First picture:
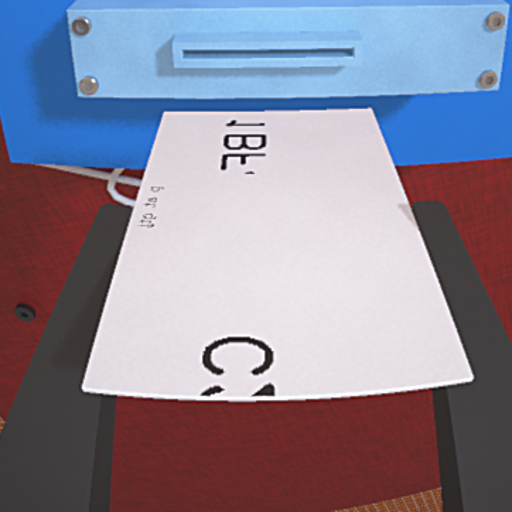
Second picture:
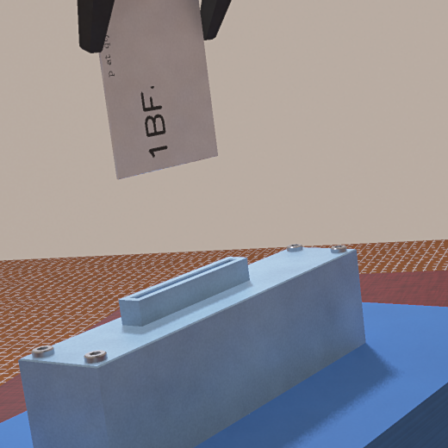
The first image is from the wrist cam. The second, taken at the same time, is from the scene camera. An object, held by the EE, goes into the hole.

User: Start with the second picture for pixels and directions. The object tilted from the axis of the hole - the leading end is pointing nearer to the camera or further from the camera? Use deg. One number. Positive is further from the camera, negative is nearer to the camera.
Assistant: -0.6

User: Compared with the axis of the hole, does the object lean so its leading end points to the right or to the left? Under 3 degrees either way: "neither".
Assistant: neither

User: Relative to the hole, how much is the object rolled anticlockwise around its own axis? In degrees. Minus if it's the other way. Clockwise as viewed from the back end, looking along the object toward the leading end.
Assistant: 0.0
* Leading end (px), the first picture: (268, 112)
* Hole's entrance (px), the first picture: (267, 54)
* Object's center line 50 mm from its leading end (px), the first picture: (272, 237)
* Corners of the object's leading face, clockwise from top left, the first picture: (169, 111), (366, 108), (365, 111), (169, 114)
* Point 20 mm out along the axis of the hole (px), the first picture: (268, 80)
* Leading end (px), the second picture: (170, 167)
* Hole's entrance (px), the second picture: (186, 277)
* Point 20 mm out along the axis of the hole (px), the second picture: (179, 224)
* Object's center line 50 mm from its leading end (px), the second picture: (151, 25)
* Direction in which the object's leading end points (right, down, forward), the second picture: [0.08, 0.97, 0.21]
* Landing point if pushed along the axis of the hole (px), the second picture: (185, 277)
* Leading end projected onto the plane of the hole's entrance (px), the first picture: (267, 53)
